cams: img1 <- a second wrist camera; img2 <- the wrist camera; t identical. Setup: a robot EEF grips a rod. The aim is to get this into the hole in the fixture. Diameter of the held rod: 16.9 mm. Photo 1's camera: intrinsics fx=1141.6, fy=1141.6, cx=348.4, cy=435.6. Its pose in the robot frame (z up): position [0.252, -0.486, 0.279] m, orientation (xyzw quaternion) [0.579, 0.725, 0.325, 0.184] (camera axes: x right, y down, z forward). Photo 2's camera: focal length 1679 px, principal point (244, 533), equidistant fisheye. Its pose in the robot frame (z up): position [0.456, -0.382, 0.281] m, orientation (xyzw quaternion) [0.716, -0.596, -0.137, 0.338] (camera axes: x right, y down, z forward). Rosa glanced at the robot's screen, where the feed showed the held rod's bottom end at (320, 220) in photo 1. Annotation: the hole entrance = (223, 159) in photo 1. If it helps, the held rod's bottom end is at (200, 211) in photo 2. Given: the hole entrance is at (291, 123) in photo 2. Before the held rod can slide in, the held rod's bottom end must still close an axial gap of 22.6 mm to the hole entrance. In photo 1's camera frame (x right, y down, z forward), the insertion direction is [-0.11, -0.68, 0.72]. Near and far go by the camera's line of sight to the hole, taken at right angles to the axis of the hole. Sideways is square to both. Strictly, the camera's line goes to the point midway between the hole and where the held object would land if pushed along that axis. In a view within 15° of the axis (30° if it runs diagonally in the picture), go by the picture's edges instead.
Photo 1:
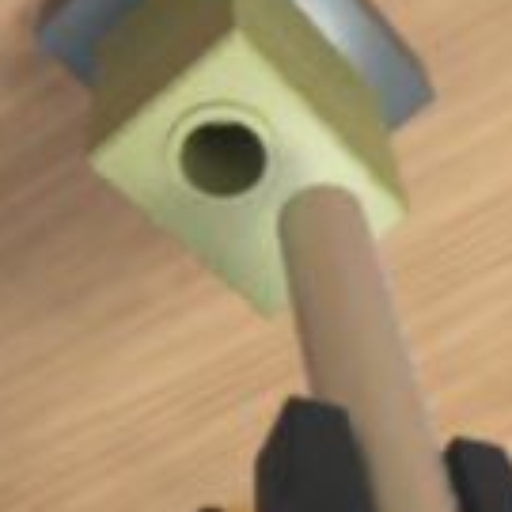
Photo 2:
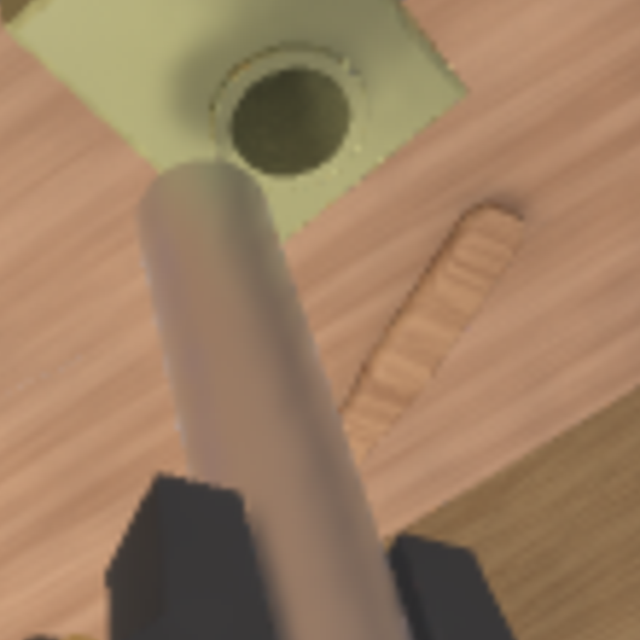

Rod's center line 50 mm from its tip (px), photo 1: (364, 392)
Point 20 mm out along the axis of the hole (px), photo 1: (226, 214)
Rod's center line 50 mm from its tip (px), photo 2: (269, 462)
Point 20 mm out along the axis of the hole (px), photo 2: (326, 192)
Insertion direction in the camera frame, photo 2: [-0.21, -0.65, 0.73]
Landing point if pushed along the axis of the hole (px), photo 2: (169, 131)
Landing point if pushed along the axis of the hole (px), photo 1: (310, 157)
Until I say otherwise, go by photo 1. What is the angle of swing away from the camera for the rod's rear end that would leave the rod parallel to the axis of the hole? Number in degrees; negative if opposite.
+1
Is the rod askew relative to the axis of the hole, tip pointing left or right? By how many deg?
Left, 3 degrees
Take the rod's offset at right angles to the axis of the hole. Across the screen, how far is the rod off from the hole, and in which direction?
17.1 mm to the right
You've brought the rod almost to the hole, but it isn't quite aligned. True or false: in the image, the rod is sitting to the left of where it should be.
False
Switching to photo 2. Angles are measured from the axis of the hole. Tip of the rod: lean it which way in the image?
Left
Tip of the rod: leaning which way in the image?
Right
